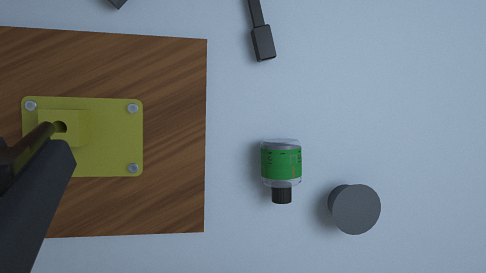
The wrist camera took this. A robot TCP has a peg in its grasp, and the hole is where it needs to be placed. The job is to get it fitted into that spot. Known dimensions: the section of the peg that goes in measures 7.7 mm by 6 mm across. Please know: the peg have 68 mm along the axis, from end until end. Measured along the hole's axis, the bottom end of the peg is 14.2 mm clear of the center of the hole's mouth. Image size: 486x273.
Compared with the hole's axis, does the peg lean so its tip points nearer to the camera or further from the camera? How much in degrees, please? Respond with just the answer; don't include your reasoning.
9° further
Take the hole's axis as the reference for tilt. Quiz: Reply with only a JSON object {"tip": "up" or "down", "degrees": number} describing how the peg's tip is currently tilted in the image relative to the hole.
{"tip": "up", "degrees": 11}
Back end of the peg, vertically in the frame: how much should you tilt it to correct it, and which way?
11°, up
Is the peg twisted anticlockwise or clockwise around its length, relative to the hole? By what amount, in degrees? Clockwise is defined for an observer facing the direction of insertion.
1° anticlockwise
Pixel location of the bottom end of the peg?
(46, 129)
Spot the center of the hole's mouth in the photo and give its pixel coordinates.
(58, 128)
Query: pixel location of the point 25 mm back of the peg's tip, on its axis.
(31, 143)
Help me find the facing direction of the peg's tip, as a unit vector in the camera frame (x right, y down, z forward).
[-0.33, -0.26, 0.91]
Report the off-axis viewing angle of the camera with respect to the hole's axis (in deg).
22
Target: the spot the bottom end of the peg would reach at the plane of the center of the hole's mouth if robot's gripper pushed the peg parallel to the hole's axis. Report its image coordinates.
(58, 126)
